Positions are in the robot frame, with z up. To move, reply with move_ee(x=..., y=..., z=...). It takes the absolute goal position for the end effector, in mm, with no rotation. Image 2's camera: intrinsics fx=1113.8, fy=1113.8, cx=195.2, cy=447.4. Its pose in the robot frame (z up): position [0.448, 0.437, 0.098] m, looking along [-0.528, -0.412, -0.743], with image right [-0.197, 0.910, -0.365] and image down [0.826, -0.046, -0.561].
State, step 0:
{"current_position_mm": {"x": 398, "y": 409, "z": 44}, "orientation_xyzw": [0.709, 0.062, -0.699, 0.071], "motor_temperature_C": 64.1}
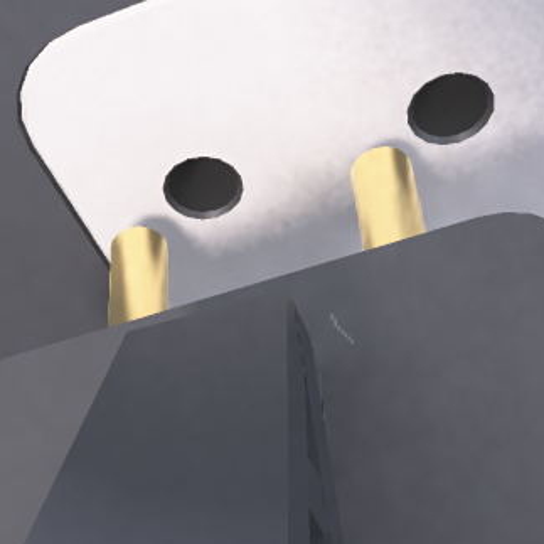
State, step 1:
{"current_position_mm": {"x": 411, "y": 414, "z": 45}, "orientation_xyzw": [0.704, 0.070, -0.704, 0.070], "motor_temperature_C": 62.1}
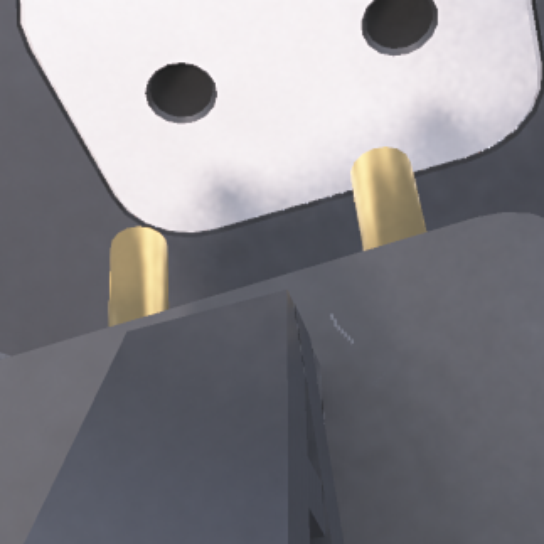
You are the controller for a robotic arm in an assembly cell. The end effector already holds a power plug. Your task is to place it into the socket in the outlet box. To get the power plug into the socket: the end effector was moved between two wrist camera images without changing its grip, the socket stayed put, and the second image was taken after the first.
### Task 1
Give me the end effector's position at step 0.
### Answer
{"x": 398, "y": 409, "z": 44}
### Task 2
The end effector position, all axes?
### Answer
{"x": 411, "y": 414, "z": 45}
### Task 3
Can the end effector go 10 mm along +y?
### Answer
move_ee(x=411, y=424, z=45)
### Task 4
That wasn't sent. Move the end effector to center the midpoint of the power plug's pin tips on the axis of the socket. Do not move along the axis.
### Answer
move_ee(x=410, y=417, z=45)
